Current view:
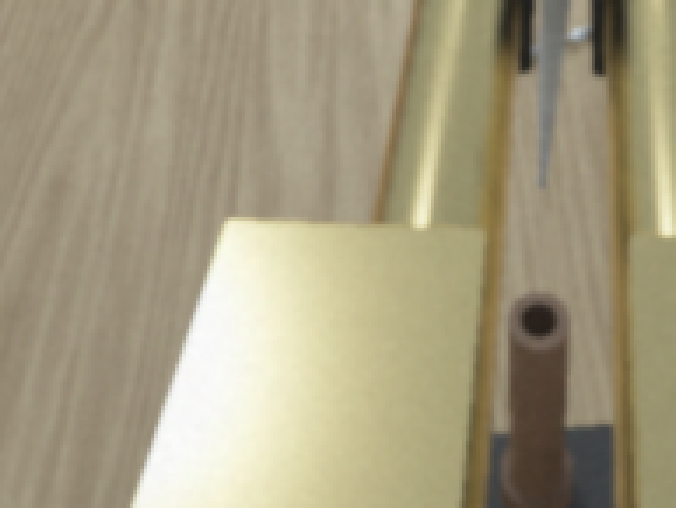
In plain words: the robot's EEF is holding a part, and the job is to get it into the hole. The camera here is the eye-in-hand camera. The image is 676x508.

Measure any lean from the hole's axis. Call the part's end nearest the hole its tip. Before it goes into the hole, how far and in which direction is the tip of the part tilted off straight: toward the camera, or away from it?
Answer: 13° toward the camera
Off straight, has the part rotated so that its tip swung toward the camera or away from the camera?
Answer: Toward the camera
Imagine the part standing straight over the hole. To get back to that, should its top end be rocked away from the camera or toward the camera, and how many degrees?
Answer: Toward the camera, 13 degrees.
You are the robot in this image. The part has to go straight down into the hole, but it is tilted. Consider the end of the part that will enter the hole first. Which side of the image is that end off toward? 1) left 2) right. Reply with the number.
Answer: 1
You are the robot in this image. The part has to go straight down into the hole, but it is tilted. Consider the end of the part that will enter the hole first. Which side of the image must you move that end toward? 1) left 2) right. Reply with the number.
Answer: 2
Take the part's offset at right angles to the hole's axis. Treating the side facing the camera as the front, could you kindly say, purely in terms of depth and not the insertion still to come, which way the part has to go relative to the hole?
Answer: Toward the back
